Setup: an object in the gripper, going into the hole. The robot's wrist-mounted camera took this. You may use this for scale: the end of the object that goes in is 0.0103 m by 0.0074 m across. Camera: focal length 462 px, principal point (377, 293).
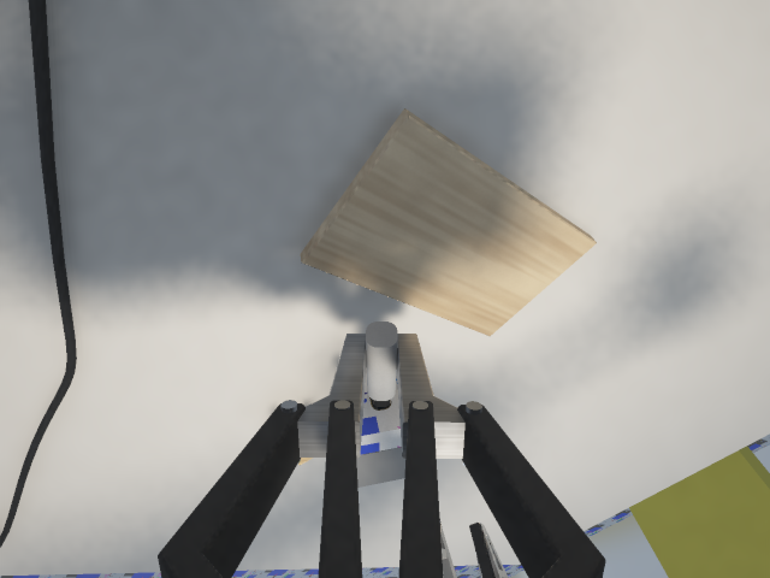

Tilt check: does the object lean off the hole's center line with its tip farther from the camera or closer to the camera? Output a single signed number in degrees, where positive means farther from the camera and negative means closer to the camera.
0
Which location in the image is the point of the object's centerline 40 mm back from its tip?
(381, 338)
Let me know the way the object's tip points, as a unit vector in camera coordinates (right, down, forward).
[0.00, 0.71, 0.70]
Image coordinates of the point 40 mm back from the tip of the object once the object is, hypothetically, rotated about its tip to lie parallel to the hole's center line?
(381, 338)
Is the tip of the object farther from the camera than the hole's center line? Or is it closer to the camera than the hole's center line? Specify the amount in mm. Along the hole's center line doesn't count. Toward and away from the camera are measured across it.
Closer, 0.5 mm
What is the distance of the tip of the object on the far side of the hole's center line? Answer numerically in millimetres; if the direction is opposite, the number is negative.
-0.5
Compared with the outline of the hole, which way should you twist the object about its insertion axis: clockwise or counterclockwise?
Twist it counterclockwise.
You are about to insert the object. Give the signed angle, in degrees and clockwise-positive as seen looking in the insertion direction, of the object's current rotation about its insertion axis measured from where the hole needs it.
+12°
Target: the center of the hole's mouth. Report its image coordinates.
(380, 398)
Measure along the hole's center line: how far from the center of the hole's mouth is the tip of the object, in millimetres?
1.6 mm
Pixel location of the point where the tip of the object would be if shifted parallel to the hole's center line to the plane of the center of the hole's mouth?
(381, 399)
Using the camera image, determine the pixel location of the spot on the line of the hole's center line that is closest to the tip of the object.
(380, 396)
